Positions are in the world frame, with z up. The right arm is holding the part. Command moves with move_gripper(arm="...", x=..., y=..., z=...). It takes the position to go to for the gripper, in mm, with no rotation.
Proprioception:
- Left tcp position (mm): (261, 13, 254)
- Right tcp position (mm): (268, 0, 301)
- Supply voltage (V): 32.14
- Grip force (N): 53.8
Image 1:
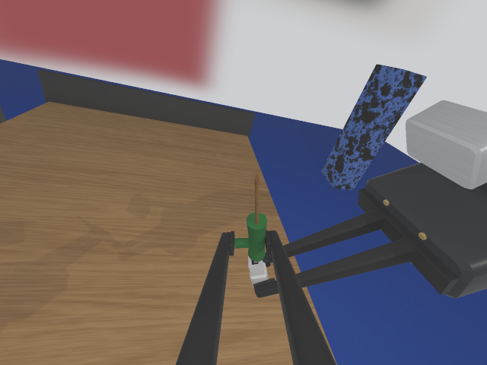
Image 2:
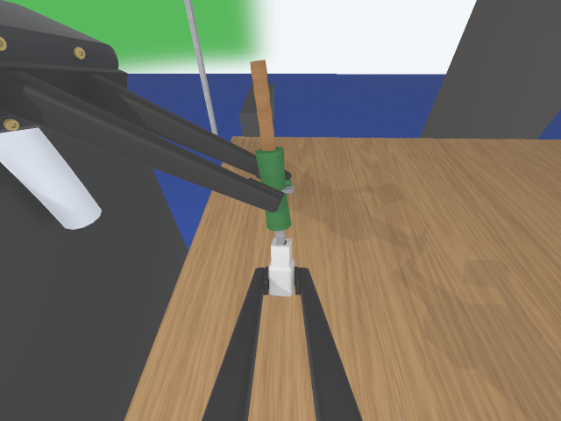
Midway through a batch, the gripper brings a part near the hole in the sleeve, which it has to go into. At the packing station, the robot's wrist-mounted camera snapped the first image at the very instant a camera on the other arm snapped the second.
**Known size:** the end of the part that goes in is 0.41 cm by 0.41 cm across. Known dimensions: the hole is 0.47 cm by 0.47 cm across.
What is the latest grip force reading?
53.8 N

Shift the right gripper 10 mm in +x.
move_gripper(arm="right", x=278, y=0, z=301)
